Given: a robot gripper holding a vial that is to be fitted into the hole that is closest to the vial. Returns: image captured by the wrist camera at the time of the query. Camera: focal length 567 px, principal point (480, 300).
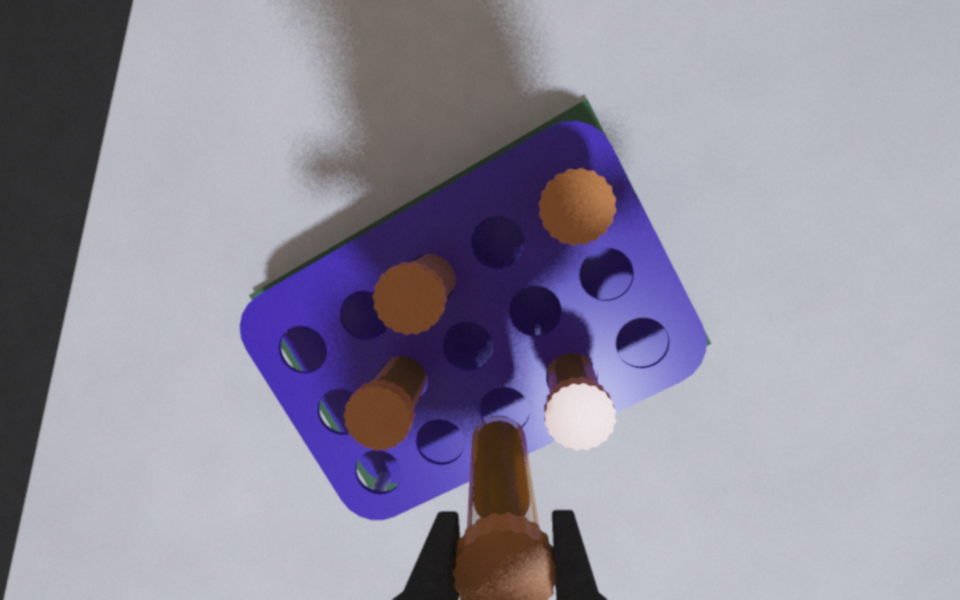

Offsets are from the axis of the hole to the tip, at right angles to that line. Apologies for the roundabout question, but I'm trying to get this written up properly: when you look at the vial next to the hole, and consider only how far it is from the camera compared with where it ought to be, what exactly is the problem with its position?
It's too close to the camera
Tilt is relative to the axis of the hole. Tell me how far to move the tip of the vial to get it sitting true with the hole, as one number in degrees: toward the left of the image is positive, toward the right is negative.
-4°
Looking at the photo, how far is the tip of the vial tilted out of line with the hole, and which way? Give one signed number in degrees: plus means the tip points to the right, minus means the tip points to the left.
-4°
